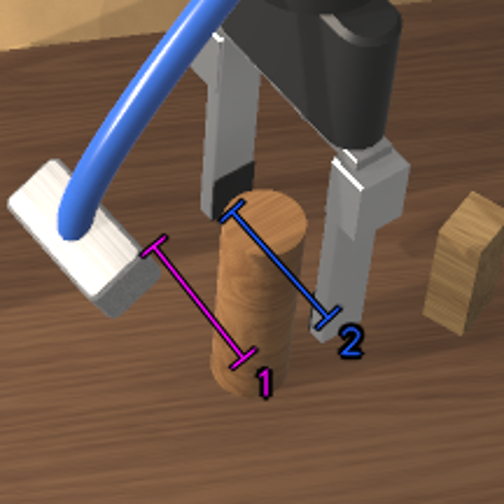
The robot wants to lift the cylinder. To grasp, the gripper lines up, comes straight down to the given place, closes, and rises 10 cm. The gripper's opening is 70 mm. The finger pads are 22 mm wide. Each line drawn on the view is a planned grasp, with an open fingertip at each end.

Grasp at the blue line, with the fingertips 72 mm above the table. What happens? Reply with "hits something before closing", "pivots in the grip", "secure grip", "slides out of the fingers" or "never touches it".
secure grip
